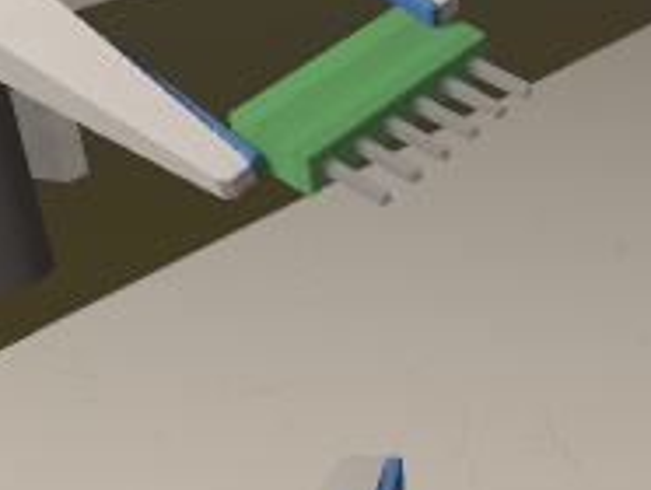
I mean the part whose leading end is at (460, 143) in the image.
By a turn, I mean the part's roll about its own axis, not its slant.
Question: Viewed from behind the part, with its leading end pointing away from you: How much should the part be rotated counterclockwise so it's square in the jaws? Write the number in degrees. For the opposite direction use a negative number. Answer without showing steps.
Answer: -12
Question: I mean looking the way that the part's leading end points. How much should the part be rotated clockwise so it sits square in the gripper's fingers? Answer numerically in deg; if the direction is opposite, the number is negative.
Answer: 12
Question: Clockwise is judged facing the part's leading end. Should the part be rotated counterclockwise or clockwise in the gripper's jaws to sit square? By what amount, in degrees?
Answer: Counterclockwise, 12 deg
